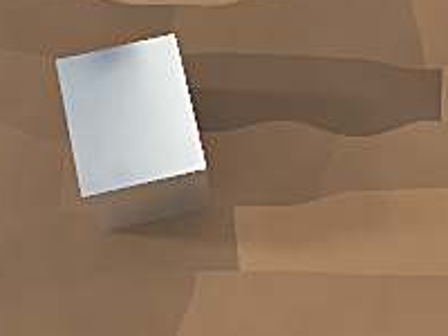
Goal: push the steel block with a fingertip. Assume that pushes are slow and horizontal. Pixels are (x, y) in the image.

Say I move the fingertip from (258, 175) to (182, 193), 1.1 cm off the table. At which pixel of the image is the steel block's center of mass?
(137, 136)

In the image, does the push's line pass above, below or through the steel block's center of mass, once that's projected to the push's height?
Below it

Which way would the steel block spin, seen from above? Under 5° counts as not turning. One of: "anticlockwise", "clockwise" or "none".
clockwise
